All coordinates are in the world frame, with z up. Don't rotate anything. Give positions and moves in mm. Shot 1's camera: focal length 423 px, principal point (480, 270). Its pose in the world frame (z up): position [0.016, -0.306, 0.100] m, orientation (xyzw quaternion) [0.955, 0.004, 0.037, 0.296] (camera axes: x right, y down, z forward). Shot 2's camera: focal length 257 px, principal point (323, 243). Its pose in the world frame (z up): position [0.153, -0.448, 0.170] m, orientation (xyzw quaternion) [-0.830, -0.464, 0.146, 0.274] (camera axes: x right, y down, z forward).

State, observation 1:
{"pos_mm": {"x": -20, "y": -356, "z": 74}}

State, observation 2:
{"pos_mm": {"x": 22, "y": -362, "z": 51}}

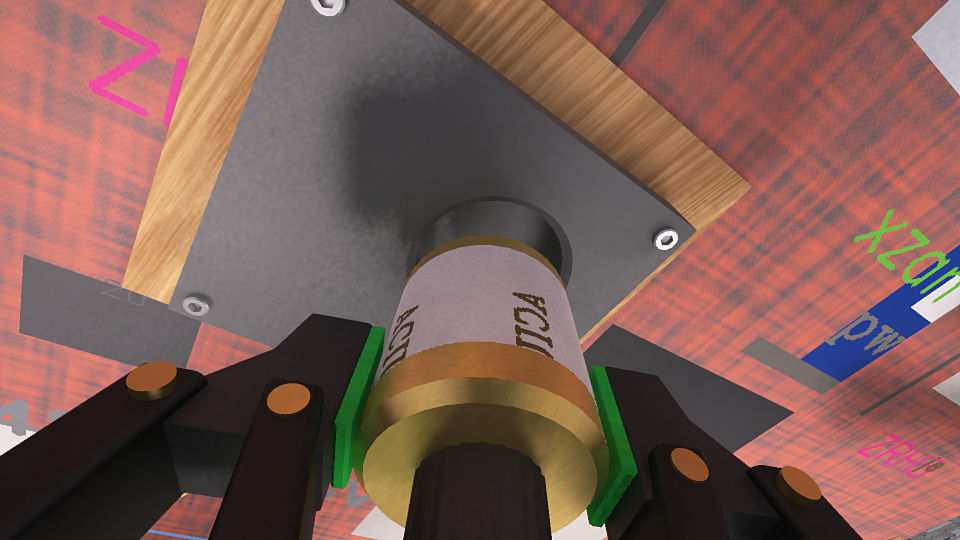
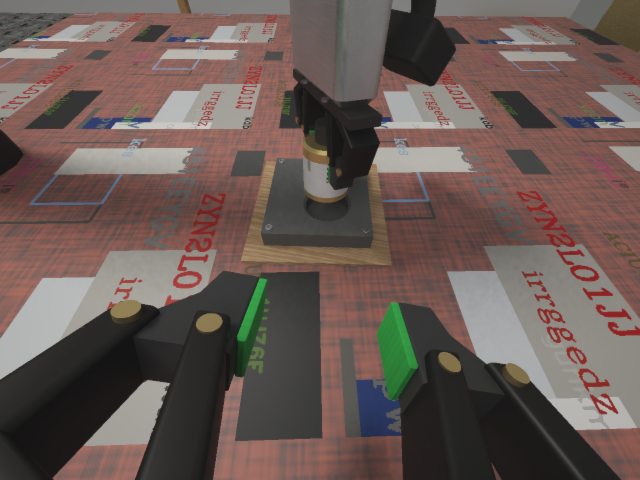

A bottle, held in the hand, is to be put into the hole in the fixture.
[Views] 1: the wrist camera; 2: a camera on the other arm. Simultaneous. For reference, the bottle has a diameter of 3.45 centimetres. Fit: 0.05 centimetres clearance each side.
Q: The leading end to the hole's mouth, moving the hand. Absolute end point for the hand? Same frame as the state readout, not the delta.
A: {"x": 24, "y": -362, "z": 40}
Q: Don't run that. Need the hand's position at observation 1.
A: {"x": -20, "y": -356, "z": 74}
